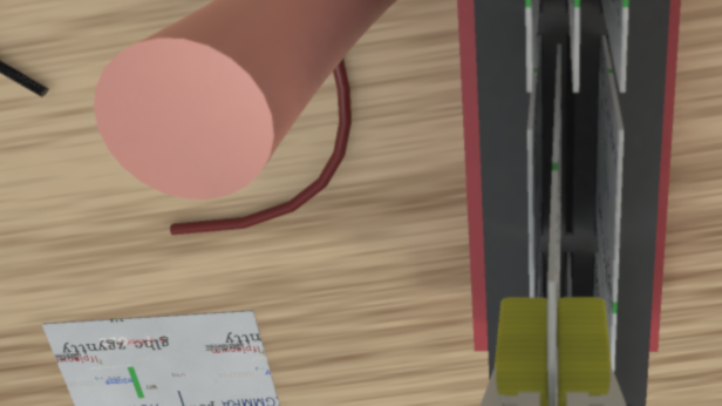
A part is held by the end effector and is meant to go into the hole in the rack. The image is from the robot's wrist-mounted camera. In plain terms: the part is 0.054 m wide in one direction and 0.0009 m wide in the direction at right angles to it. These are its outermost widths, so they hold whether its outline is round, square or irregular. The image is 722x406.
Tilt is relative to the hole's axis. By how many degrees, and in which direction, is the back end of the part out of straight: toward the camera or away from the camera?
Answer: 2.1°, away from the camera
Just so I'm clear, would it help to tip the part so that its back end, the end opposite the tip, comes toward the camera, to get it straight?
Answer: Yes
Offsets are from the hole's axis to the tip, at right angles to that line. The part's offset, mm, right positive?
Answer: -2.7 mm
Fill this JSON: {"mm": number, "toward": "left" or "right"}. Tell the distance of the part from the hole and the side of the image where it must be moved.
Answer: {"mm": 2.7, "toward": "right"}
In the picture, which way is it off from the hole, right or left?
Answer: left
